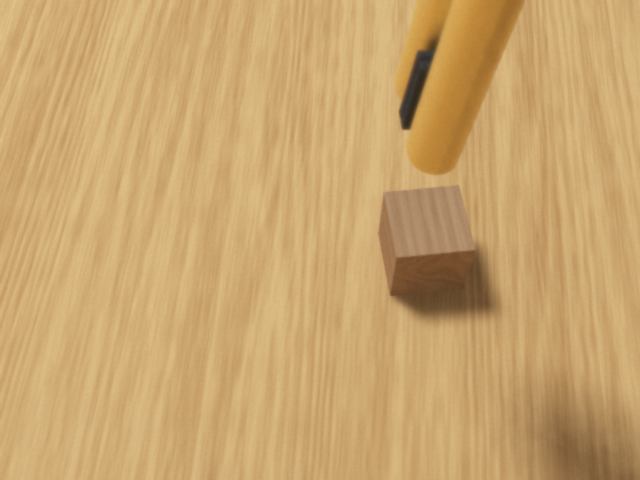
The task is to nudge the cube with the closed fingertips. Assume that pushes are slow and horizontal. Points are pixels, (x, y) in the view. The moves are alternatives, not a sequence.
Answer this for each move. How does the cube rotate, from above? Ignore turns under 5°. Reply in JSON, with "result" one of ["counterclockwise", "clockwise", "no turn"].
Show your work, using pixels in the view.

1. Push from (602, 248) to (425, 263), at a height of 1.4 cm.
Center of mass: (424, 241)
Looking along the push, its line passes 0.9 cm left of the center of mass.
Pushing on the left turns it clockwise.
Answer: {"result": "clockwise"}

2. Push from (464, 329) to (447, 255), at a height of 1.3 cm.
Center of mass: (424, 241)
Looking along the push, its line passes 0.5 cm right of the center of mass.
Pushing on the right turns it counterclockwise.
Answer: {"result": "counterclockwise"}

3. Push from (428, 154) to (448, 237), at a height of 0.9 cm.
Center of mass: (424, 241)
Looking along the push, its line passes 0.7 cm left of the center of mass.
Pushing on the left turns it clockwise.
Answer: {"result": "clockwise"}

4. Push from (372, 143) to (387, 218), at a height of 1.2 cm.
Center of mass: (424, 241)
Looking along the push, its line passes 0.9 cm right of the center of mass.
Pushing on the right turns it counterclockwise.
Answer: {"result": "counterclockwise"}

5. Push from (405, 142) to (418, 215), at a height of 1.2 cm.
Center of mass: (424, 241)
Looking along the push, its line passes 0.1 cm right of the center of mass.
That leaves almost no lever to turn it.
Answer: {"result": "no turn"}
